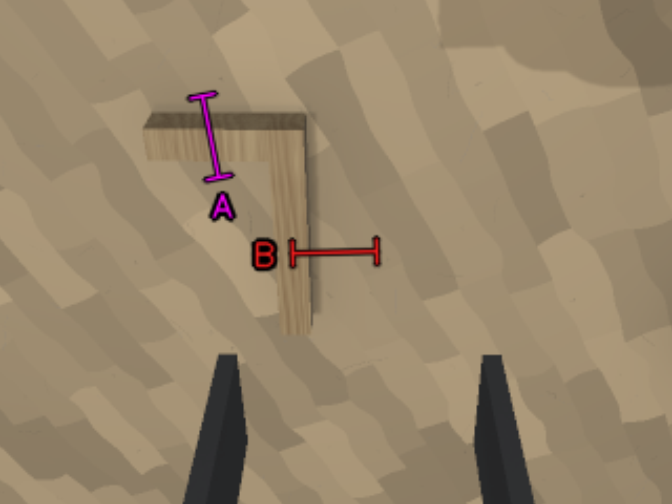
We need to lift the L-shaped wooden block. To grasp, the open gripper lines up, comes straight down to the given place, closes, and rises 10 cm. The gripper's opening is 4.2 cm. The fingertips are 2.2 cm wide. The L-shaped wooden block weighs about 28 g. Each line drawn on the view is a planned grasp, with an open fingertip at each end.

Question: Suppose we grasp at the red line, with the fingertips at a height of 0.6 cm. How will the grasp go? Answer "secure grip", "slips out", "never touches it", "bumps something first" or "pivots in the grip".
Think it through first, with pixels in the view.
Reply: Open fingertips: (292, 253) and (376, 251)
Way in: a finger hits the L-shaped wooden block at (283, 248).
Answer: bumps something first
